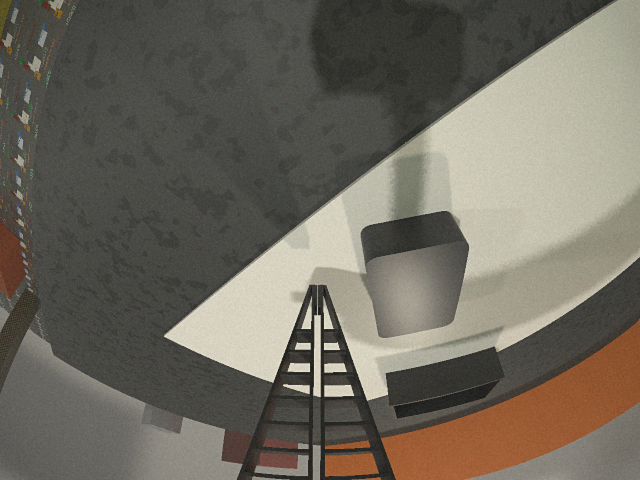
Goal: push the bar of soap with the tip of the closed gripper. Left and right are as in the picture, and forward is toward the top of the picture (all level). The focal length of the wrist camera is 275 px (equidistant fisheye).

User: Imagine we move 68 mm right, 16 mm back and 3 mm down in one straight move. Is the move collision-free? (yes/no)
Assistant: no

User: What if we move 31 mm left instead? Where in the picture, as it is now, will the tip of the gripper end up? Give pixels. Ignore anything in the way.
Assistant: (263, 289)

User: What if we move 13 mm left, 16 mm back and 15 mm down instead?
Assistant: (297, 286)

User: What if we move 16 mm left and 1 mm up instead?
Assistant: (289, 291)

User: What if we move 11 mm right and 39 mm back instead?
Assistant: (335, 325)

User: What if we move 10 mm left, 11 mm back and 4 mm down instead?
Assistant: (300, 296)

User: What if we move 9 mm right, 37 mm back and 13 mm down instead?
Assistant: (331, 307)
